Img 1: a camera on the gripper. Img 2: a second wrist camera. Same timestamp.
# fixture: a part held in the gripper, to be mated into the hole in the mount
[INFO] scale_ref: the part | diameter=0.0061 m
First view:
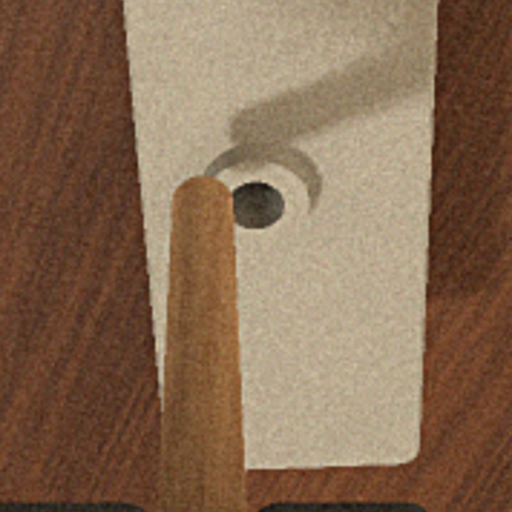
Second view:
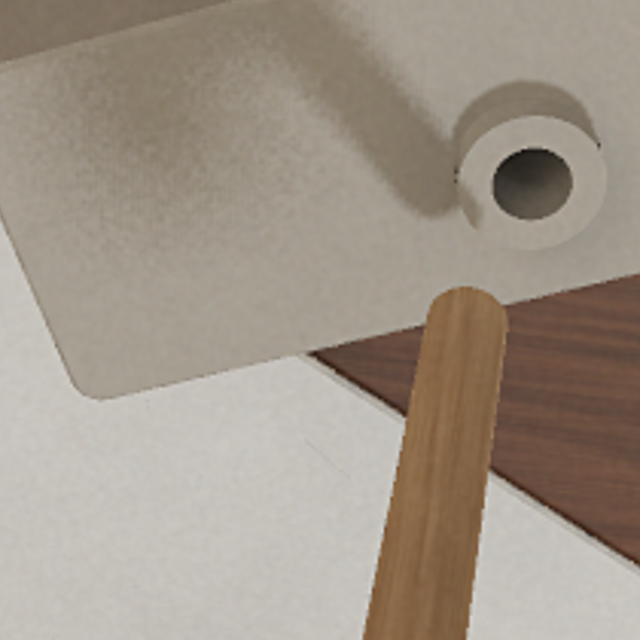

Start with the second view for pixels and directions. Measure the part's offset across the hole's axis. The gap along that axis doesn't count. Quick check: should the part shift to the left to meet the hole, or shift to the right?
It should shift to the right.
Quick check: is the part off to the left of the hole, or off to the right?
It's off to the left.
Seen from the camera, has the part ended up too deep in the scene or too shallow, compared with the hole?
Too deep
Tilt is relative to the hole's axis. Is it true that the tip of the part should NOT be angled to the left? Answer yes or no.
no
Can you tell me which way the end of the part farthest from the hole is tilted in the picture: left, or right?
Left
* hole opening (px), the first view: [255, 205]
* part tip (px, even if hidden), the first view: [202, 200]
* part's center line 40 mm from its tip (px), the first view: [202, 445]
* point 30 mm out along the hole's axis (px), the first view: [266, 402]
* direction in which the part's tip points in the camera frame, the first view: [0.00, -0.39, 0.92]
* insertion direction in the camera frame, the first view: [0.00, -0.52, 0.85]
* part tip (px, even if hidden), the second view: [467, 316]
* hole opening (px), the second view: [532, 184]
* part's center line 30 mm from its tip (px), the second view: [424, 580]
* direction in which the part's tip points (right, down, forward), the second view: [0.15, -0.55, 0.82]
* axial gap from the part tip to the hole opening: 8.3 mm
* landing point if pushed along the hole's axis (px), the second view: [461, 263]
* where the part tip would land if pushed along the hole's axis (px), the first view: [202, 154]
